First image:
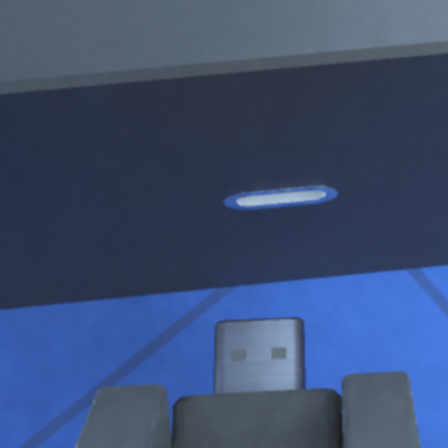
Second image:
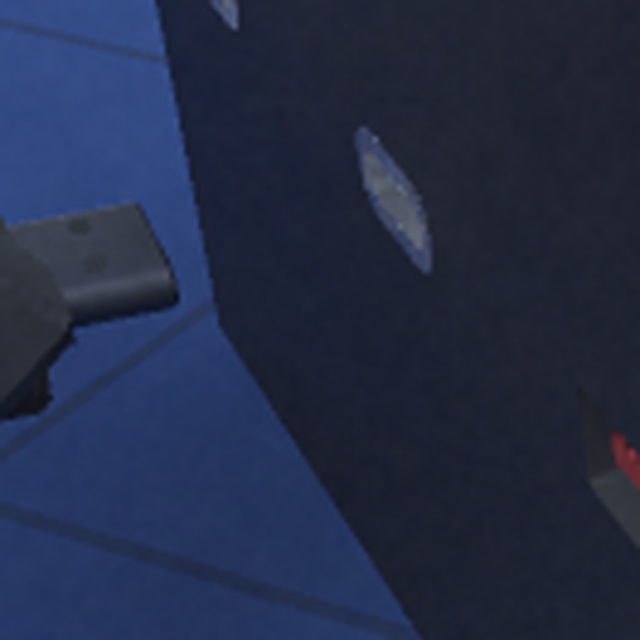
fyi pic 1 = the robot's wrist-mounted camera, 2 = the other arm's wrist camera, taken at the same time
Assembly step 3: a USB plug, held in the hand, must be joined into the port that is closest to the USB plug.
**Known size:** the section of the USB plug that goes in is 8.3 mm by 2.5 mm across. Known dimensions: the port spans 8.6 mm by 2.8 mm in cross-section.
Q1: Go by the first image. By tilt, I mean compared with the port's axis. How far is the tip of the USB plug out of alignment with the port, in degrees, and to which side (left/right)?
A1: 2 degrees, right

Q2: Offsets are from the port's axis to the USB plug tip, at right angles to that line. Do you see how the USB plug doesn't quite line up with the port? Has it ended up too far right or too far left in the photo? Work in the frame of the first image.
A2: It's ended up too far left.

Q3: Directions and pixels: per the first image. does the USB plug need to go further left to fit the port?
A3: no

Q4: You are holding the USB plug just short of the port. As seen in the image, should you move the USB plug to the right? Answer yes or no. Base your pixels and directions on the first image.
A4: Yes

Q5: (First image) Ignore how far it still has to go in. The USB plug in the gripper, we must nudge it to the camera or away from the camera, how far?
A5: To the camera, 2 mm.

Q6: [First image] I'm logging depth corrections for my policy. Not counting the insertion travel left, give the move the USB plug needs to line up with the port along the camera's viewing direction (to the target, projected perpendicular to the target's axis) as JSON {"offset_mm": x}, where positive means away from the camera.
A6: {"offset_mm": -2}

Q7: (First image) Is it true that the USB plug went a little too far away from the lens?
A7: Yes

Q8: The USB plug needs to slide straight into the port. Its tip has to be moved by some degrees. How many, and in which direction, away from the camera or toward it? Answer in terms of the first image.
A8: 2 degrees, toward the camera.
